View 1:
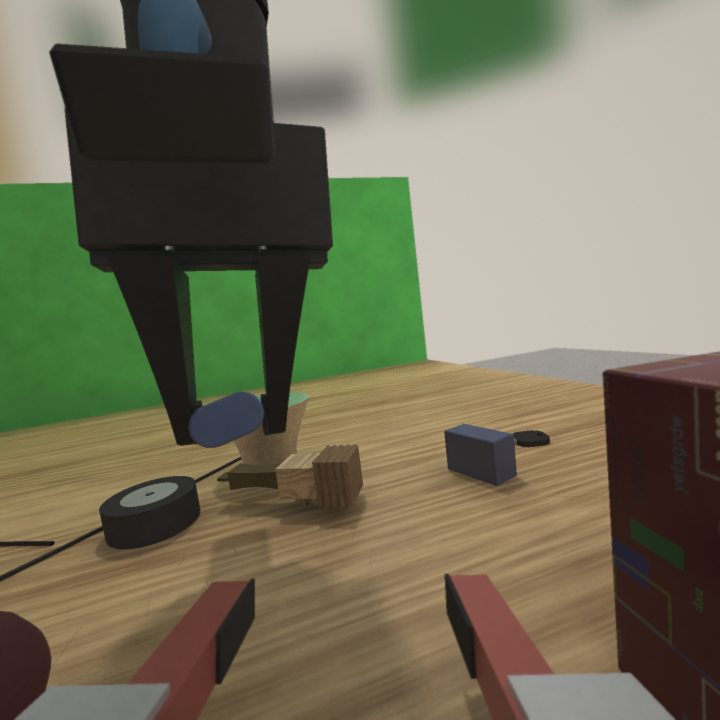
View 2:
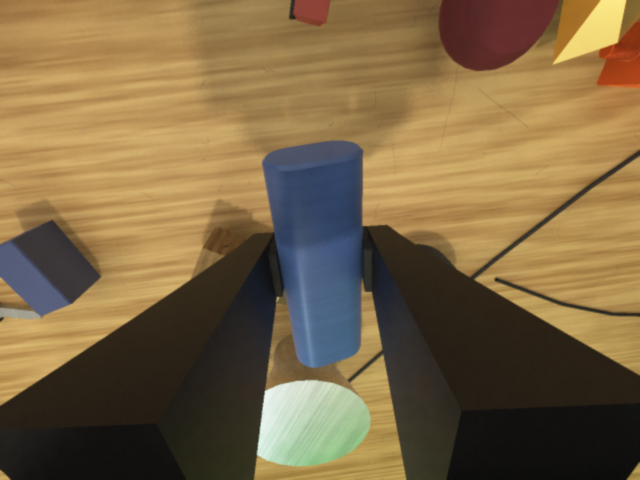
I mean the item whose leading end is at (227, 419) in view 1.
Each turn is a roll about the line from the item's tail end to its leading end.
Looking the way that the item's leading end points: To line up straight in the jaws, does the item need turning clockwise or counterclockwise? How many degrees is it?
Counterclockwise, 17°
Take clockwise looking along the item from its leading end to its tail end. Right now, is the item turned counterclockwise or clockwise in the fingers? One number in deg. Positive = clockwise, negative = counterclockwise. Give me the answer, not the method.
-17
